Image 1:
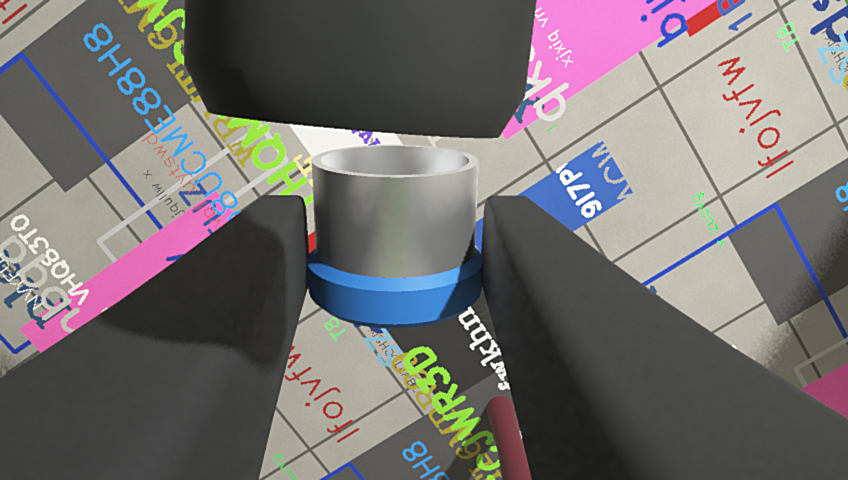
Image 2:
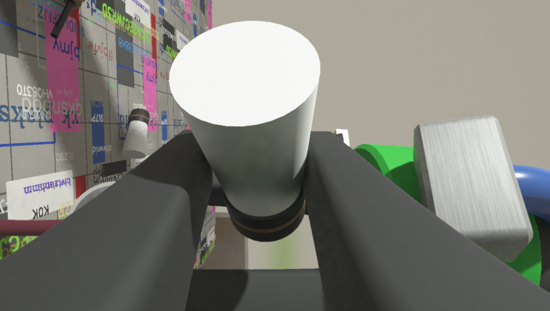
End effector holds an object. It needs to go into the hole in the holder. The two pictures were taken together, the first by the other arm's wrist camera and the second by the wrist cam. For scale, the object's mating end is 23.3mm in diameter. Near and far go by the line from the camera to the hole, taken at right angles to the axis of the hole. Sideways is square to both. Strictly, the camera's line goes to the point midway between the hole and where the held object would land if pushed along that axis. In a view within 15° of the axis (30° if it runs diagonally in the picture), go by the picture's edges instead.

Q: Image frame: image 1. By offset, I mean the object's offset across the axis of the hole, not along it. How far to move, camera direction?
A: 53 mm away from the camera.
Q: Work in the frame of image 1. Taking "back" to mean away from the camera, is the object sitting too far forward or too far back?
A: too far forward
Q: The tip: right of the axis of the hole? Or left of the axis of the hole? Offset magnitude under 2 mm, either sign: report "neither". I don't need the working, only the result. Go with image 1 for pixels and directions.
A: left
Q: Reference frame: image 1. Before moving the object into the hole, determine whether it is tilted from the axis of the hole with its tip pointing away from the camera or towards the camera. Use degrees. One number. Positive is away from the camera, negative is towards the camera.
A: -5.8
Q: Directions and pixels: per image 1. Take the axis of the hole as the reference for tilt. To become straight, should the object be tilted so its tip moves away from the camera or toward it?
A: It should be tilted so its tip moves away from the camera.
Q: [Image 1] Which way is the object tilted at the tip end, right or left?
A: Left
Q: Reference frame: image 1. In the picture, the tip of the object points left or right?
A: left
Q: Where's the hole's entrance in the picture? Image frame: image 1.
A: [395, 158]
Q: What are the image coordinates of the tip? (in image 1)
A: [357, 123]
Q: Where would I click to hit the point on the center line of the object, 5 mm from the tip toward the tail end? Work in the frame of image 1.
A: [362, 51]
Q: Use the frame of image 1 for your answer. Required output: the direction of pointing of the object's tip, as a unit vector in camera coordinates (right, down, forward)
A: [-0.09, 0.97, 0.22]
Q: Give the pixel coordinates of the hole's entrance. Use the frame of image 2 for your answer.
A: [108, 217]
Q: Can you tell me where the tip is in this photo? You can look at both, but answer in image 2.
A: [267, 210]
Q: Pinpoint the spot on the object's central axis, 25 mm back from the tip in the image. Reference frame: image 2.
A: [260, 166]
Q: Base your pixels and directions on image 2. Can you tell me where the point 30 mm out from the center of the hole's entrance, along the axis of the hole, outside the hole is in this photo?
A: [72, 176]
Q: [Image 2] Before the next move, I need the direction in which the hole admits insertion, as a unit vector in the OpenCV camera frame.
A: [-0.04, 0.51, 0.86]
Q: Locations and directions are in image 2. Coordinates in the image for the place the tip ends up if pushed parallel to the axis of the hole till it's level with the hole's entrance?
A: [266, 225]
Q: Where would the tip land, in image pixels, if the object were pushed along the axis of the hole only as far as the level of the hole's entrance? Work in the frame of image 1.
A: [361, 289]
